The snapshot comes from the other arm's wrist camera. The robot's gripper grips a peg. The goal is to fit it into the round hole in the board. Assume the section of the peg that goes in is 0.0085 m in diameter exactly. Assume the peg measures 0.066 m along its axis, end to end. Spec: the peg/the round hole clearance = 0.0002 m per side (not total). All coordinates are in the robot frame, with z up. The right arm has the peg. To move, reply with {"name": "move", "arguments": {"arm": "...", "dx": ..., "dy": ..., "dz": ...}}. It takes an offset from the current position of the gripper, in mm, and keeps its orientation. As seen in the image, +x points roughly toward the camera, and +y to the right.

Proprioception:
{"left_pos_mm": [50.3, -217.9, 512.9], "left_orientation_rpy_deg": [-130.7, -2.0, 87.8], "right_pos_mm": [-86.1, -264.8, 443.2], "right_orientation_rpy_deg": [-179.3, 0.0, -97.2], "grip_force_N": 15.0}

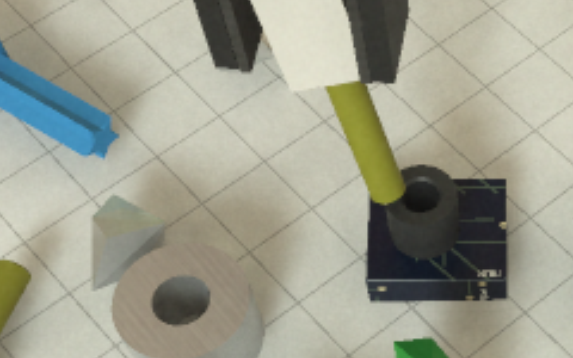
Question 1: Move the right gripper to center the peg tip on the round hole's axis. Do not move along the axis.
{"name": "move", "arguments": {"arm": "right", "dx": -0.4, "dy": 7.2, "dz": 0.0}}
